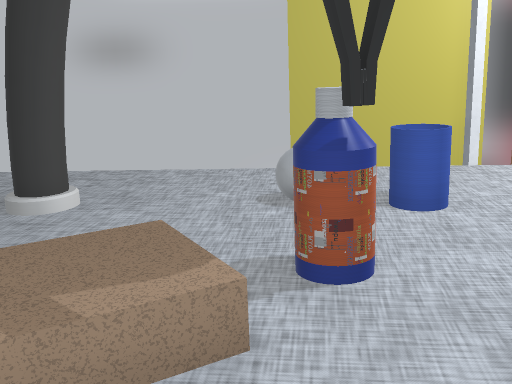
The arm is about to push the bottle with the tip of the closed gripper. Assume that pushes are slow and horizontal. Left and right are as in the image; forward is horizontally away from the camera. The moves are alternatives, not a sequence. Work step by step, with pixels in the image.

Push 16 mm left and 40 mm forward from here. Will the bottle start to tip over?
Center of mass: [334, 198]
Path: [358, 105] to [327, 103]
The push is 134 mm up, and the edge of the base is 32 mm past the center of mass.
Tipping takes table friction over about 0.2, and most tables have more.
Answer: Yes

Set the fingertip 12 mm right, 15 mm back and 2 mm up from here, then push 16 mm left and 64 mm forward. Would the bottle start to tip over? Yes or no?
Center of mass: [334, 198]
Path: [381, 102] to [341, 99]
The push is 136 mm up, and the edge of the base is 32 mm past the center of mass.
Tipping takes table friction over about 0.2, and most tables have more.
Answer: Yes
